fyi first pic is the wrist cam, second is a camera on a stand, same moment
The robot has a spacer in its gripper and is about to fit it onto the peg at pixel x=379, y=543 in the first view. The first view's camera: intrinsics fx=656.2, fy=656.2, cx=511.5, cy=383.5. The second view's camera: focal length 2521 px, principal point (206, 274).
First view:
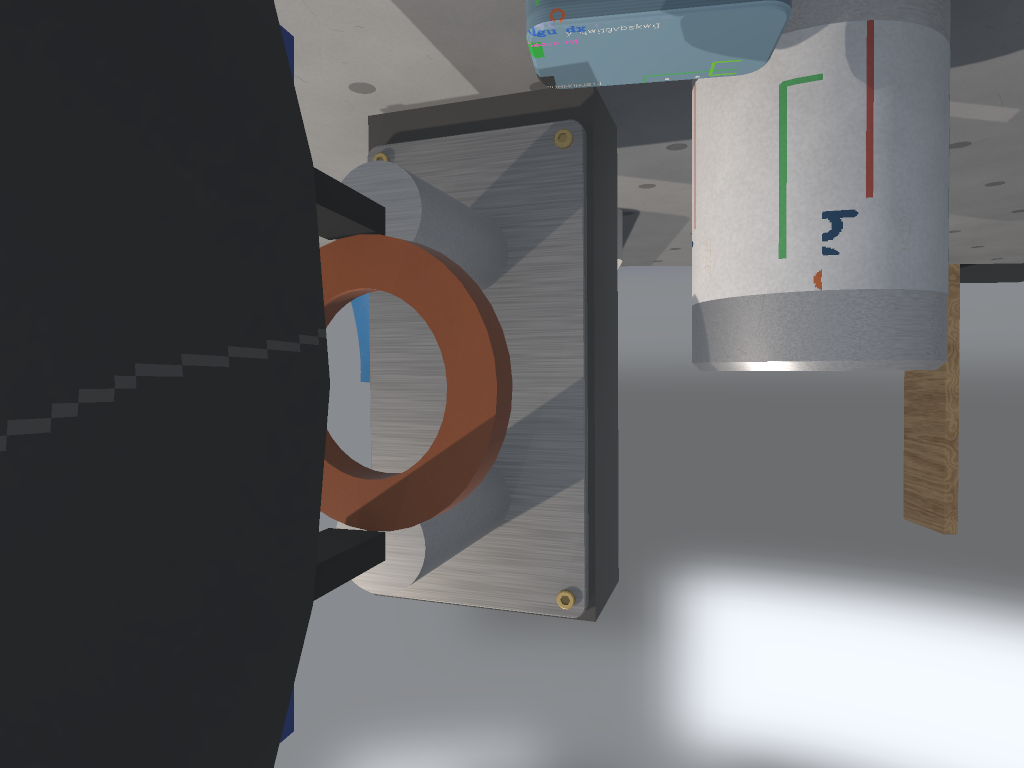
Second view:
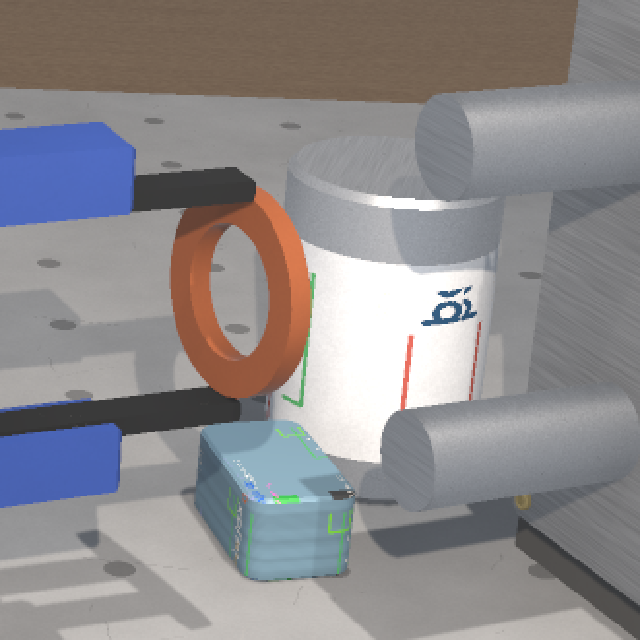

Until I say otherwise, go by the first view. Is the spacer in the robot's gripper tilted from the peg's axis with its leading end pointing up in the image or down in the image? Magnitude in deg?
Up, 1°

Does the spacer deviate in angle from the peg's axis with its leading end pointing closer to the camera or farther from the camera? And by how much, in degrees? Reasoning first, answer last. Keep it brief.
Leading end at (385, 382)
10 mm back along its center line: (344, 387)
If it were straight, that would be at (350, 384)
The difference has a component of 6.6 px farther from the camera
At about 5.9 px/mm, that's 6.6 / 5.9 = 1.1 mm
Its tail end leans asin(1.1 / 10) = 6° that way, so its leading end points closer to the camera
Final answer: Closer, 6°

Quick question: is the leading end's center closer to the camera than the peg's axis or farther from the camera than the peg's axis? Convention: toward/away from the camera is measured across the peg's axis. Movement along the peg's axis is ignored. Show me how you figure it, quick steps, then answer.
The first view: leading end at (385, 382), peg at (379, 543)
The second view: leading end at (249, 289), peg at (443, 147)
Let g be the gap along the axis, d the offset away from the first view's camera, and s the offset downward in the first view
s ≈ -28.3 mm
In the first view it looks -11.1 mm out along the axis: 0.56 g + 0.82 d + 0.14 s = -11.1
In the second view it looks 43.9 mm out along the axis: 0.84 g - 0.54 d - 0.03 s = 43.9
Solving: g = 31.7 mm, d = -30.4 mm
Final answer: Closer

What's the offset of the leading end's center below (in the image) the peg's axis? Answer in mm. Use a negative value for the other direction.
-28.3
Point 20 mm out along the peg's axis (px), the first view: (324, 570)
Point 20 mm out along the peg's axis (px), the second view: (361, 154)
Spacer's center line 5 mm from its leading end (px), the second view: (229, 291)
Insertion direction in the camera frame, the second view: [0.89, -0.09, 0.46]
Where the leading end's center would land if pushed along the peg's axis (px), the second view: (376, 275)
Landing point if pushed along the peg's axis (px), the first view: (463, 379)

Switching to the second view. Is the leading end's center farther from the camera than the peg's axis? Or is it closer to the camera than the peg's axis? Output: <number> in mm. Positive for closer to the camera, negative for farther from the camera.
-32.4

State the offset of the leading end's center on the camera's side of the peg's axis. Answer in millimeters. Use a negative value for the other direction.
-32.4
